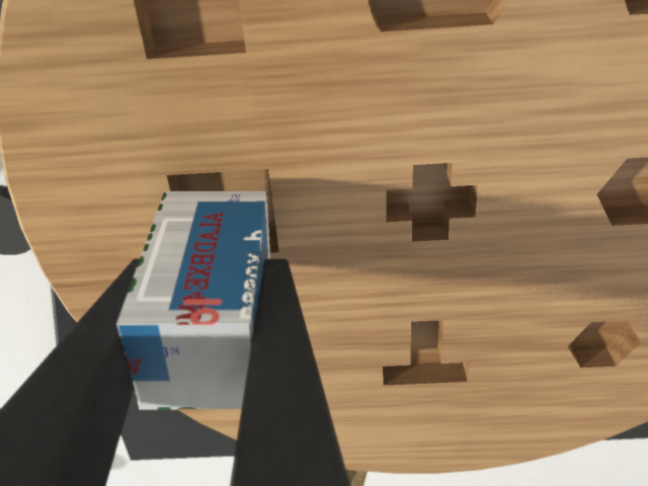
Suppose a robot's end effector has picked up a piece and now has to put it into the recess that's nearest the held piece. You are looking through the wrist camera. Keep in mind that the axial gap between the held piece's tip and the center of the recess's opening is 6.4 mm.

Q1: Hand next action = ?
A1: Turn the piece 4° counterclockwise, as seen from its rear end. Then slide it straight in.
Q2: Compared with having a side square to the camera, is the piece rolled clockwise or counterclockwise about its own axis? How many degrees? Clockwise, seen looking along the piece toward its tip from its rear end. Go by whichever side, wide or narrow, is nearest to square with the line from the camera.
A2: 15° counterclockwise
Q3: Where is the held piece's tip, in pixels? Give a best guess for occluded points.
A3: [220, 232]
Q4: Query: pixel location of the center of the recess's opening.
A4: [225, 215]
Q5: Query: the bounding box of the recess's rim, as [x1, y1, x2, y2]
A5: [166, 169, 279, 257]
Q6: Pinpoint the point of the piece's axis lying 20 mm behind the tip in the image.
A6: [206, 295]
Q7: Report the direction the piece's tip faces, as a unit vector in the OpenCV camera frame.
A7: [0.00, -0.60, 0.80]
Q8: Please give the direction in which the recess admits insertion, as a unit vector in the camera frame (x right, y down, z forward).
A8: [0.00, -0.57, 0.82]
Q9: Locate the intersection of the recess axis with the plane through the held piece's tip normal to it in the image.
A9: [221, 231]
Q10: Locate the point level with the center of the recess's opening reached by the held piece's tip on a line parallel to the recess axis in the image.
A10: [223, 215]
